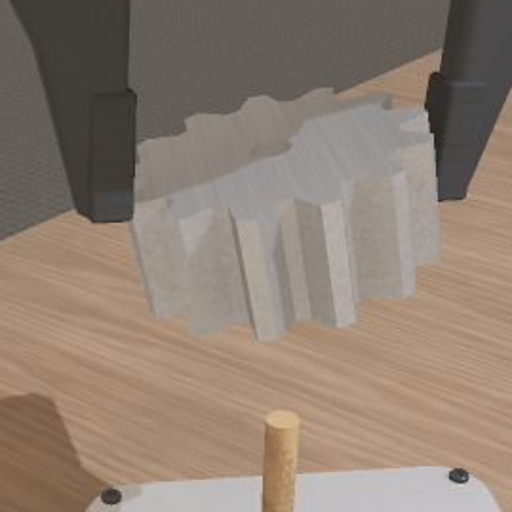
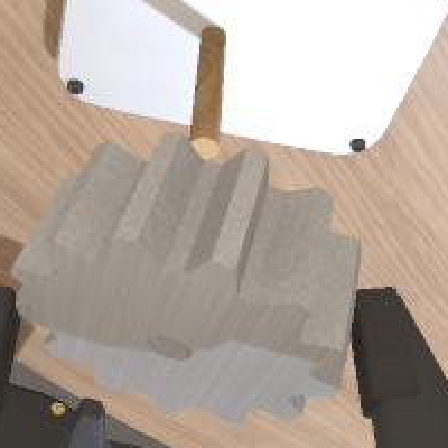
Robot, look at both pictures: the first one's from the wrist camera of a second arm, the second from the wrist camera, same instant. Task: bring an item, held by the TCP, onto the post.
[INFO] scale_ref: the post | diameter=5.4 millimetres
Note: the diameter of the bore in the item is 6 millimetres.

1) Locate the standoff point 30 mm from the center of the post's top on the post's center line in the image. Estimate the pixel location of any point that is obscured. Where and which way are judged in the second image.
(191, 294)

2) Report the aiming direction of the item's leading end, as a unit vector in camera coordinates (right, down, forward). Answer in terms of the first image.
[0.19, 0.77, 0.61]

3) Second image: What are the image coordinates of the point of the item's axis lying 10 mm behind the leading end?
(186, 302)

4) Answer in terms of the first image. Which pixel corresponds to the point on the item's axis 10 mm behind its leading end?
(279, 199)

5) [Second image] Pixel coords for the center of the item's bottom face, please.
(205, 247)

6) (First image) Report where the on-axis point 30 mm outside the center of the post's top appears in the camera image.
(293, 241)

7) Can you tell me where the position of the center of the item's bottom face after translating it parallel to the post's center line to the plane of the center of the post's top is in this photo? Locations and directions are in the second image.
(214, 129)

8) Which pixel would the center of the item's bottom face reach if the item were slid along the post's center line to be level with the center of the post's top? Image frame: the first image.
(280, 402)

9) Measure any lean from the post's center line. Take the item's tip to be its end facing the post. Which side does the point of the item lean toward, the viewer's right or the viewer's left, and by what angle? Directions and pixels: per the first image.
The viewer's right, 11°

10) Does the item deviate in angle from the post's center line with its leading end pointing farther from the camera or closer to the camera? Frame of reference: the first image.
Farther

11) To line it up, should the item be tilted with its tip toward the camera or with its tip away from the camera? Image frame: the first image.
Tilt it 3° with its tip toward the camera.

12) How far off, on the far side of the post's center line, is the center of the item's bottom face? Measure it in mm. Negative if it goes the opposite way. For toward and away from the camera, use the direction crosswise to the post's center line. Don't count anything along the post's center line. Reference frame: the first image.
5.1

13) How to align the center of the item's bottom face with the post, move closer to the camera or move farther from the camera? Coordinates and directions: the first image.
Closer

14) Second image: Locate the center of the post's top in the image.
(204, 148)

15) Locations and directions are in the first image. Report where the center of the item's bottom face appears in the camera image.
(288, 262)

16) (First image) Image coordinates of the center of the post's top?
(282, 419)

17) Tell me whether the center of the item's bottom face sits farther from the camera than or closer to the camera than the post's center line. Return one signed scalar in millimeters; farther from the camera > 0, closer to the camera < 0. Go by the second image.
-4.9

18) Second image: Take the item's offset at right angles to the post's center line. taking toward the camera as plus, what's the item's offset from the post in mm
+4.9 mm

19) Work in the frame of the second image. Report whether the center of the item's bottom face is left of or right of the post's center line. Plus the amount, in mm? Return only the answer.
1.5 mm right

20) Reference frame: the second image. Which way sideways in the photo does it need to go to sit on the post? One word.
left
